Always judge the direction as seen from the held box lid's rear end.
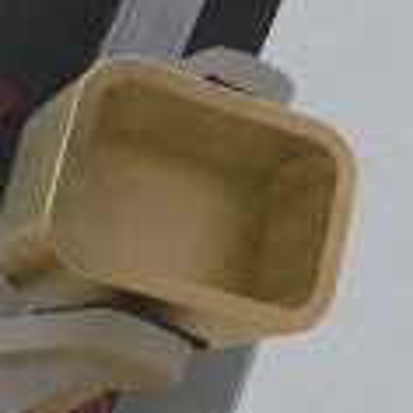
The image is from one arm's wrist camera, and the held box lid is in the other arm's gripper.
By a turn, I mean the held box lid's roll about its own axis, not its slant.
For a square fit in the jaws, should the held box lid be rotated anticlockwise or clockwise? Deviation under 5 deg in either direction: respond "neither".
anticlockwise
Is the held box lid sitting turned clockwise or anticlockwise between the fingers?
clockwise
